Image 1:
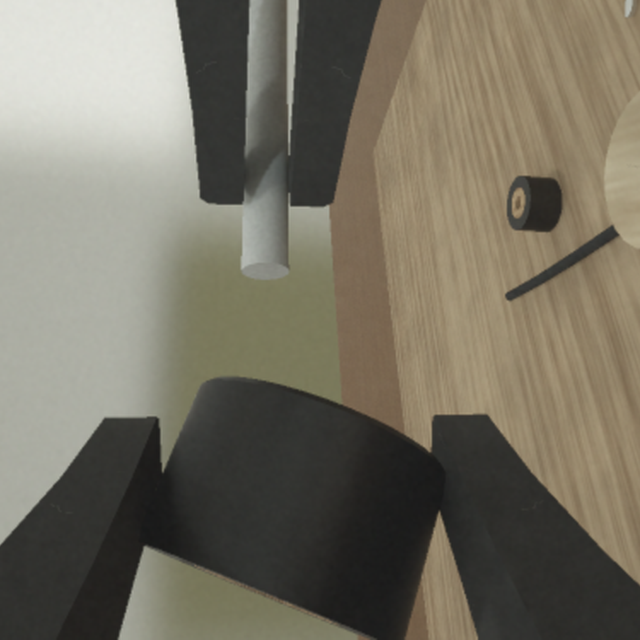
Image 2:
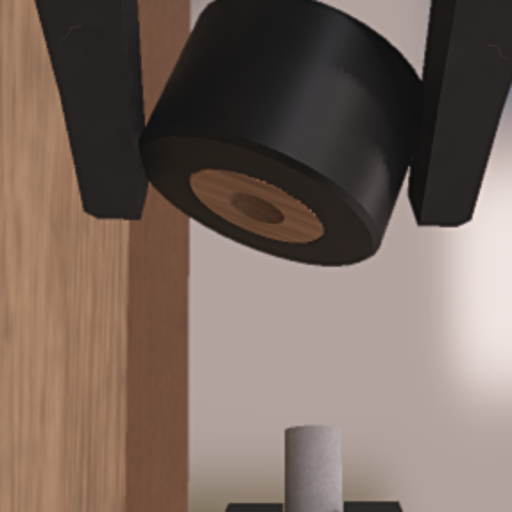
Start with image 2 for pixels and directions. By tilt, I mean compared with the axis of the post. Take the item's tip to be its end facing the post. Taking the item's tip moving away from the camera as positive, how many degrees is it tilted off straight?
1.9°
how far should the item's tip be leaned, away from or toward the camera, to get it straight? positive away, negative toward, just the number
-1.9°
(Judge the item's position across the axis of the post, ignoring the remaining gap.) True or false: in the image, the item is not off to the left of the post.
False
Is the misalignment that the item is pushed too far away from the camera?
No
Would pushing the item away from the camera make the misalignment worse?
No
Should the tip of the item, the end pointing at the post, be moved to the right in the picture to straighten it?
Yes
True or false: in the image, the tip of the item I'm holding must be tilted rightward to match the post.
True
